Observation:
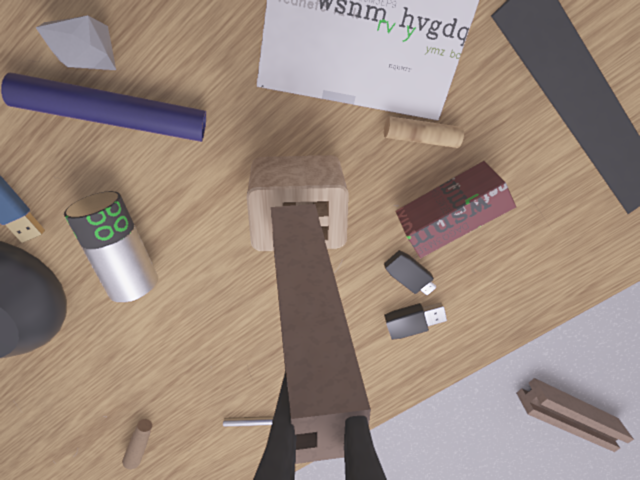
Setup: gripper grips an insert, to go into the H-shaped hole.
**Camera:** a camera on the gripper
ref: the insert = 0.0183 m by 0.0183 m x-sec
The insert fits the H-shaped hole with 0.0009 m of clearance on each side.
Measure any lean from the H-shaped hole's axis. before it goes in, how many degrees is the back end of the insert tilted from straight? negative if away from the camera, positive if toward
-2°
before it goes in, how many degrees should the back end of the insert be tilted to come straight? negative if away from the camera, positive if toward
+2°
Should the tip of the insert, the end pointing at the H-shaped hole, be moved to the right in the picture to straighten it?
Yes
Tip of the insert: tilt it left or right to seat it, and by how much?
Right by 4°
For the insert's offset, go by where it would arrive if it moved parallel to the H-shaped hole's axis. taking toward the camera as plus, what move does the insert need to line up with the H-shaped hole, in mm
-3.8 mm
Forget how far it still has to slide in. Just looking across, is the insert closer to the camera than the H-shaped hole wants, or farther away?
closer
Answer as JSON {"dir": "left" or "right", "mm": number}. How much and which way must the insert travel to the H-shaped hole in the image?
{"dir": "right", "mm": 5.4}
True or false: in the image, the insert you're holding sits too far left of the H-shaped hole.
True
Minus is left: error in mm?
-5.4 mm
